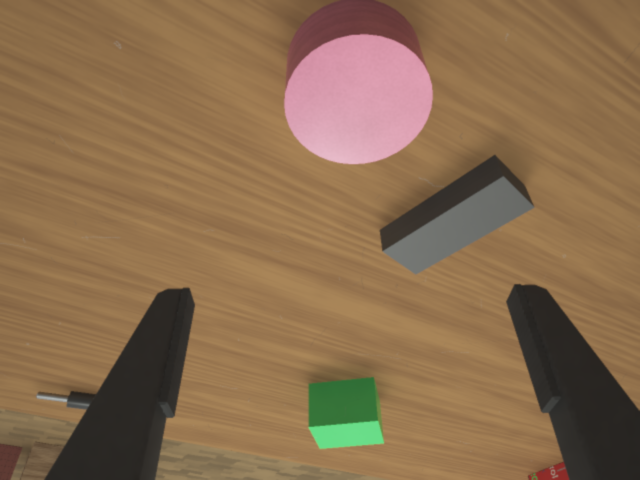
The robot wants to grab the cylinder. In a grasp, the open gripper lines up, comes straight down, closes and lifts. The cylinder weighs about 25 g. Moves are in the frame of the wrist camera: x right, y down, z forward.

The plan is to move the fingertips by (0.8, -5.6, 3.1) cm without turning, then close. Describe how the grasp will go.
It's held firmly, and lifts cleanly.

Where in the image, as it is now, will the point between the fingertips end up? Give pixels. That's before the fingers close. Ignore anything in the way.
(371, 85)

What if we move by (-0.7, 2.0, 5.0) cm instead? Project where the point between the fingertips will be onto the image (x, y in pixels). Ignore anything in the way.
(319, 338)

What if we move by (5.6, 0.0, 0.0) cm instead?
(605, 293)

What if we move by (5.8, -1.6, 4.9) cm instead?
(523, 227)

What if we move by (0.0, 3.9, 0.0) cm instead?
(351, 468)

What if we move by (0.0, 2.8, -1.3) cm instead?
(355, 446)

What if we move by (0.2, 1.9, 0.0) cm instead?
(360, 379)

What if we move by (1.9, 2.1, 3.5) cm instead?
(408, 351)
